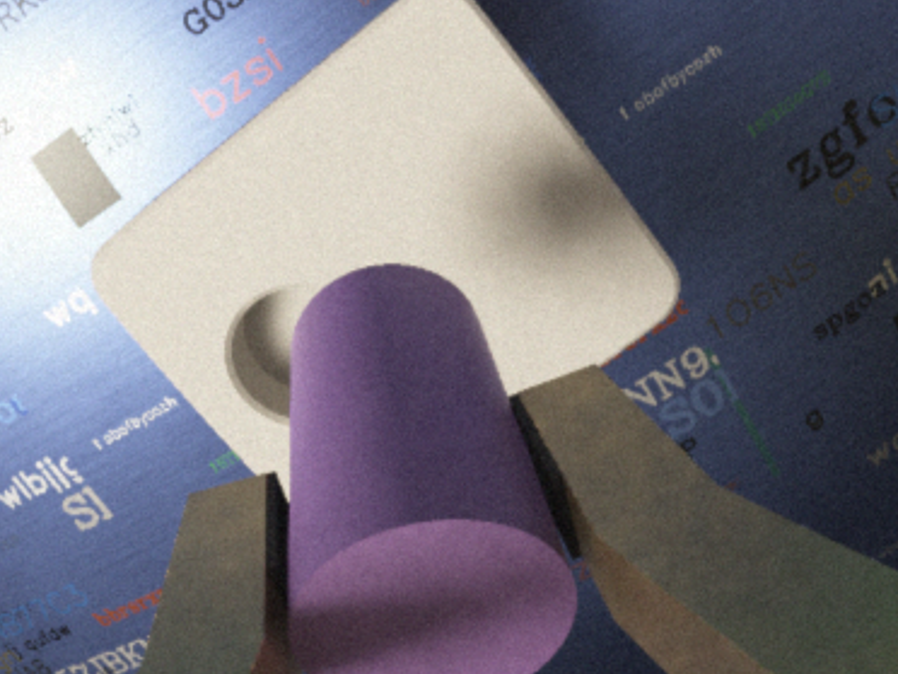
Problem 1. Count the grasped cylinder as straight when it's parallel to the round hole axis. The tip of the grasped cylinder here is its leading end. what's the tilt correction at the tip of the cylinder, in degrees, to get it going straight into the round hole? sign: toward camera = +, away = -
-5°

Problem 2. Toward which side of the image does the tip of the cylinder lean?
Left

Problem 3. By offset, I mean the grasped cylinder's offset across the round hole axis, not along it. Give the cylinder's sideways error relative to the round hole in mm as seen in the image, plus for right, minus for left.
+13 mm

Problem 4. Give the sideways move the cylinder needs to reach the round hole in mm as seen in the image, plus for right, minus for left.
-13 mm

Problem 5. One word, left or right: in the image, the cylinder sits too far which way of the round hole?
right

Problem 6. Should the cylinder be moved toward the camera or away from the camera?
away from the camera

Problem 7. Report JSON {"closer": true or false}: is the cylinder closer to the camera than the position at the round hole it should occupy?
{"closer": true}

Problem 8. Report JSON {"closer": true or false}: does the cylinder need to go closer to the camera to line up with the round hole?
{"closer": false}
